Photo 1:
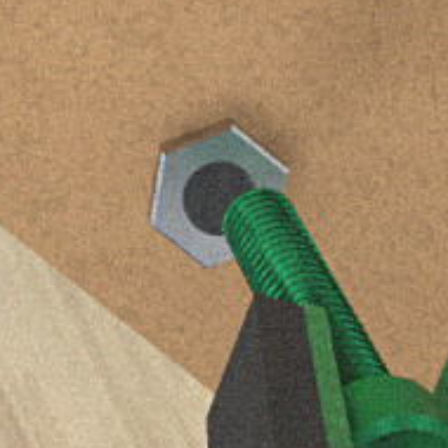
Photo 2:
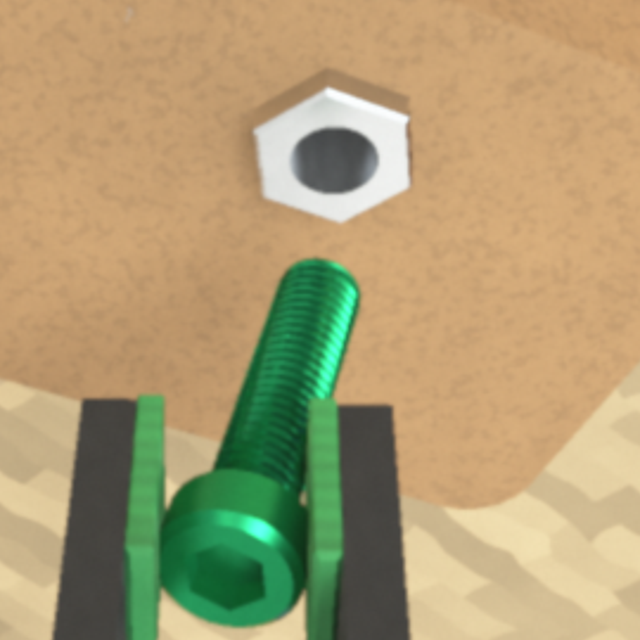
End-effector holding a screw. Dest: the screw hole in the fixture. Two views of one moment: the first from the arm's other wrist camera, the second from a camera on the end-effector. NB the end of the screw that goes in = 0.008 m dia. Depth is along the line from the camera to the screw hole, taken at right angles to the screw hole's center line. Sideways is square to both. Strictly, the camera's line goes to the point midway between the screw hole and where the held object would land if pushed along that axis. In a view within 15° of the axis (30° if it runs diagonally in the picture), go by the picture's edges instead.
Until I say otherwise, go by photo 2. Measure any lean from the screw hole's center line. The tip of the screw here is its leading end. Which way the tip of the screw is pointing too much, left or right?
It points too much to the right.
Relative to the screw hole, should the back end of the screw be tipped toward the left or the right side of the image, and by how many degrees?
Toward the right side, 11 degrees
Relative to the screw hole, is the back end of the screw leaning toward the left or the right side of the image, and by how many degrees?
Toward the left side, 11 degrees
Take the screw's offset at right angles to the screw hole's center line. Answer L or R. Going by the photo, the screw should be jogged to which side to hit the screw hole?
R
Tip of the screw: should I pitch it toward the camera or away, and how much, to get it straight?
Toward, 12°
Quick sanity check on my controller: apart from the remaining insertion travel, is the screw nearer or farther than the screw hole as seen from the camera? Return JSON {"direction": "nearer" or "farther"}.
{"direction": "farther"}
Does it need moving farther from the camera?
No.
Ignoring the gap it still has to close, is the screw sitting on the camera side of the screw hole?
No
